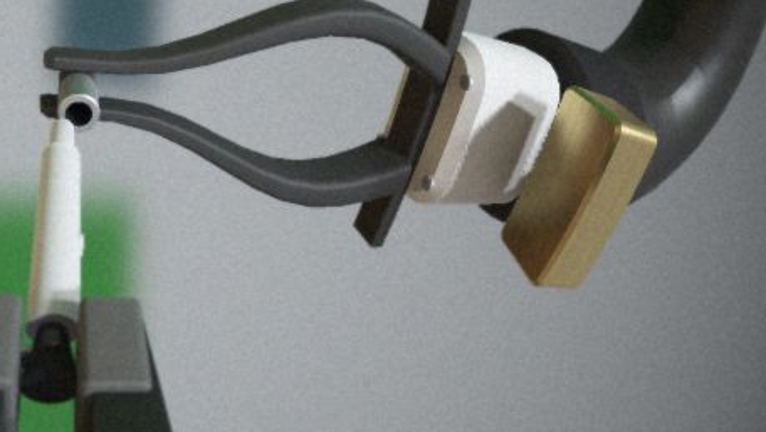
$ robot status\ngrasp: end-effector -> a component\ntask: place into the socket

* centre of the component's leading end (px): [62, 128]
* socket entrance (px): [78, 114]
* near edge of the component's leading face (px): [61, 118]
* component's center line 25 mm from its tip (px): [58, 198]
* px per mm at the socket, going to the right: 4.6

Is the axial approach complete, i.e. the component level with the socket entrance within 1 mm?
yes
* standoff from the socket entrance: 0 mm
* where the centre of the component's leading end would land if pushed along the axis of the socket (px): [62, 128]

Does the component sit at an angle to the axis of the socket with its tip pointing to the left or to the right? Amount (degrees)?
1° right

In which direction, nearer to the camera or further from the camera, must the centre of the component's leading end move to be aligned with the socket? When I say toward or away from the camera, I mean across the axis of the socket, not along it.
nearer

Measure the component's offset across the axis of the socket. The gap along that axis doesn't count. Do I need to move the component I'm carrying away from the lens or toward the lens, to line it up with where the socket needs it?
I need to move it toward the lens.

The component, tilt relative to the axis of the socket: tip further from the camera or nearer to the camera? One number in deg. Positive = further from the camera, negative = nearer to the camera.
-4
